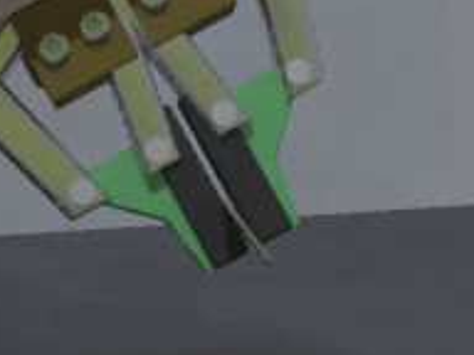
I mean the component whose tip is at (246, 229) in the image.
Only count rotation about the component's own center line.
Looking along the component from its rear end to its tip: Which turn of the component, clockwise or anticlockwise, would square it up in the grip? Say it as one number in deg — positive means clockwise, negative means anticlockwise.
-8
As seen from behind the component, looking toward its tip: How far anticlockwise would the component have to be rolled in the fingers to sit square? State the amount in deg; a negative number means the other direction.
8
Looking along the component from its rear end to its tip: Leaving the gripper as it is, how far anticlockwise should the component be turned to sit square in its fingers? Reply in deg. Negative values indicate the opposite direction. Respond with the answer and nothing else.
8
